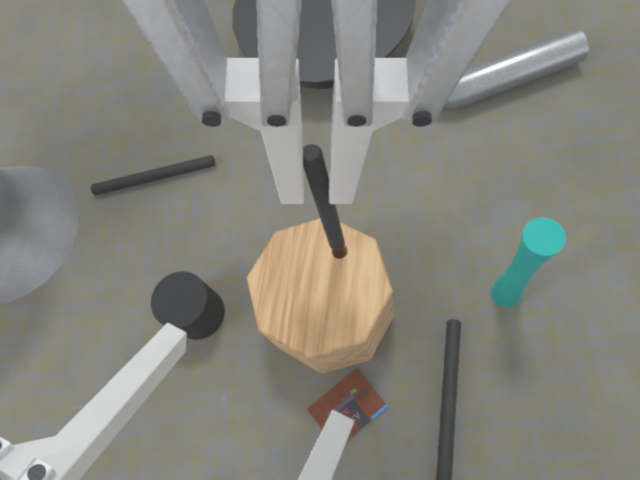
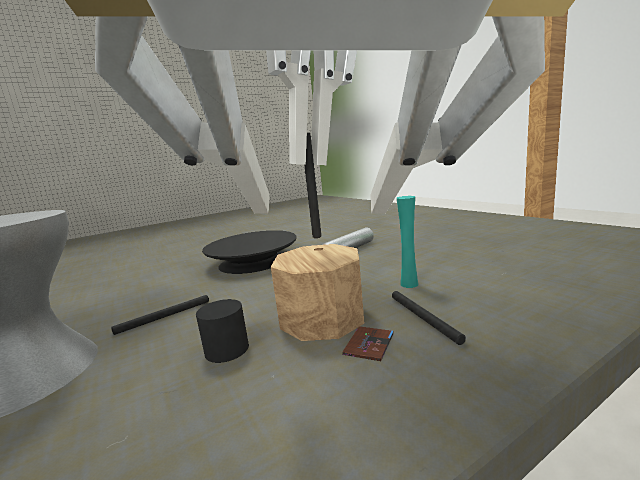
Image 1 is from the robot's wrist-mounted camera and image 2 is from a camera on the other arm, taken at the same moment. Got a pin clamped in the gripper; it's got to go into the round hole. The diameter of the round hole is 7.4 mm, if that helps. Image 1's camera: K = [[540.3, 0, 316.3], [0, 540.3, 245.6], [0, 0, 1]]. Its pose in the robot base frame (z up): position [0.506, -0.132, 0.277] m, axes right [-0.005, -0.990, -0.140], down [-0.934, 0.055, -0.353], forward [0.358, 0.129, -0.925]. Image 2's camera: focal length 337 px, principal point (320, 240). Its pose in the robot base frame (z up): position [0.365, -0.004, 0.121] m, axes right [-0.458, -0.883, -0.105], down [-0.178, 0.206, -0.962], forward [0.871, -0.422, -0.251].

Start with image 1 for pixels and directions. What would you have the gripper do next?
It's lined up and straight, so push it straight in.
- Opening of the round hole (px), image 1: (339, 251)
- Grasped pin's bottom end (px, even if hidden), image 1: (337, 243)
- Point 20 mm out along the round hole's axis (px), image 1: (334, 234)
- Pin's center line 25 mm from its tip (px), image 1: (330, 220)
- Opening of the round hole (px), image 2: (318, 249)
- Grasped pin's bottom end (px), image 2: (317, 237)
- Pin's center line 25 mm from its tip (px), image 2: (313, 205)
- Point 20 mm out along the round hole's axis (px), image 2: (315, 224)
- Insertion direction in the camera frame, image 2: [0.10, 0.96, 0.25]
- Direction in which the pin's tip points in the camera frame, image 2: [0.11, 0.96, 0.25]
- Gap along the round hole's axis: 9.4 mm
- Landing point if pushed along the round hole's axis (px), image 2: (318, 249)
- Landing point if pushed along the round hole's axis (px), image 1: (339, 251)
